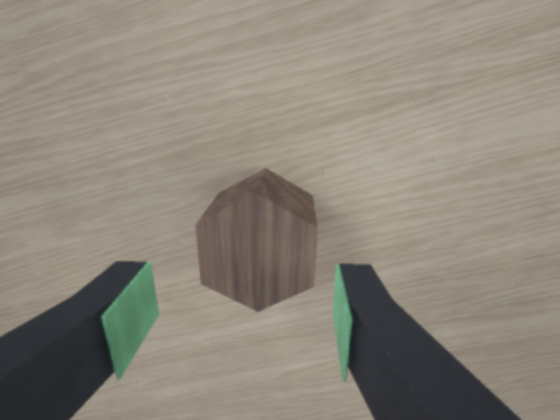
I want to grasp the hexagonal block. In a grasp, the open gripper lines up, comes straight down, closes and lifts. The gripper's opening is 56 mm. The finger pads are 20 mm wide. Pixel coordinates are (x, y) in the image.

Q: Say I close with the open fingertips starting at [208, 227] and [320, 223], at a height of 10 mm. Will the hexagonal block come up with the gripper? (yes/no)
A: yes
